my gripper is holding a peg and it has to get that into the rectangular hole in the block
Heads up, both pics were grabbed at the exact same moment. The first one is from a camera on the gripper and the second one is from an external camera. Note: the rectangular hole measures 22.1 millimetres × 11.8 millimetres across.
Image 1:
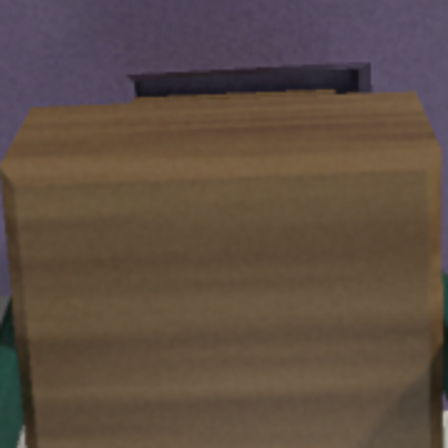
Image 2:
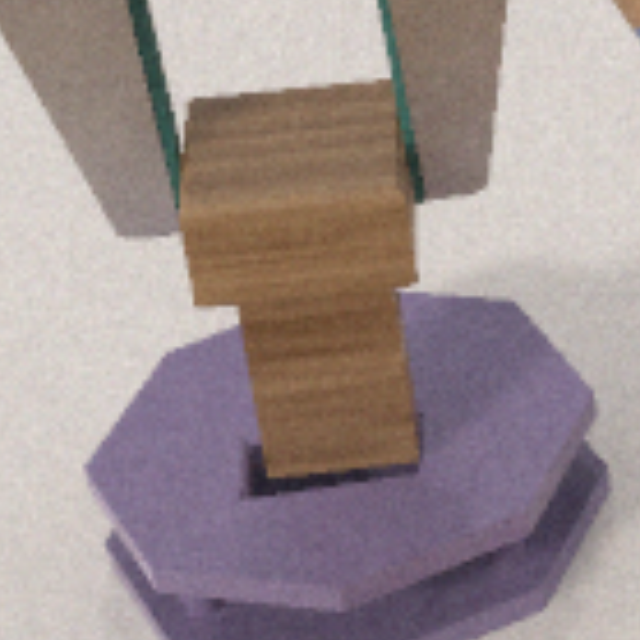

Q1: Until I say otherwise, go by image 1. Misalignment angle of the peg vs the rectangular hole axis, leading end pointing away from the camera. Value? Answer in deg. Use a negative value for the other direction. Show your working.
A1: Leading end at (235, 138)
30 mm back along its center line: (232, 258)
If it were straight, that would be at (250, 254)
The difference has a component of 1.1 px farther from the camera
At about 12.42 px/mm, that's 1.1 / 12.42 = 0.1 mm
Its rear end leans asin(0.1 / 30) = 0° that way
So: 0
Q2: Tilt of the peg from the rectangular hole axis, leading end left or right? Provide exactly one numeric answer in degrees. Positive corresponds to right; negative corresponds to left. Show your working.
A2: Leading end at (235, 138)
30 mm back along its center line: (232, 258)
If it were straight, that would be at (250, 254)
The difference has a component of 19.2 px left
At about 13.25 px/mm, that's 19.2 / 13.25 = 1.4 mm
Its rear end leans asin(1.4 / 30) = 3° that way, so its leading end points right
So: 3
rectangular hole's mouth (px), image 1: (250, 135)
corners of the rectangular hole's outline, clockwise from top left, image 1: (133, 82), (362, 70), (365, 186), (141, 198)
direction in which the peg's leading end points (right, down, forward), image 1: [0.02, -0.25, 0.97]
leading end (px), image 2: (344, 449)
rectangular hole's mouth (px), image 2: (333, 455)
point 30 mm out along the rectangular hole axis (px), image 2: (289, 267)
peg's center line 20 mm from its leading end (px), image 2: (323, 323)
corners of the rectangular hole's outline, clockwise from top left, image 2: (248, 441), (417, 415), (418, 469), (246, 495)
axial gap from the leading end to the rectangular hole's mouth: 0.6 mm
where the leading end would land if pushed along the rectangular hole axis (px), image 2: (345, 453)
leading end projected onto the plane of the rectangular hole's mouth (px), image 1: (235, 136)
